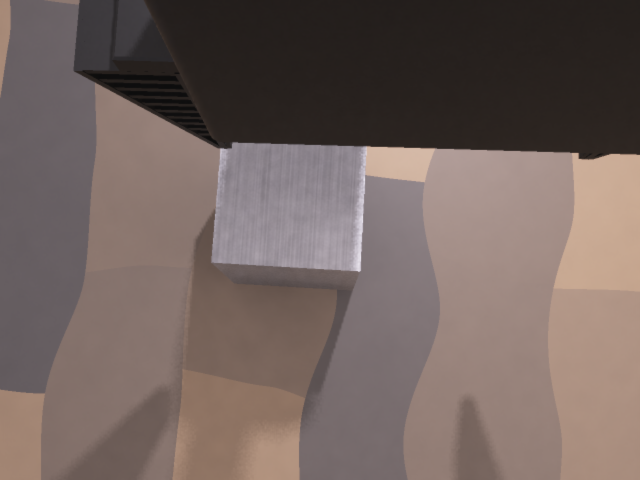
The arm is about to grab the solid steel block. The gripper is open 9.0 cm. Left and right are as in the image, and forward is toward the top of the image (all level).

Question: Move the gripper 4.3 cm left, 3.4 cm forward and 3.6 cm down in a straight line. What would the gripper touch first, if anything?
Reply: Nothing
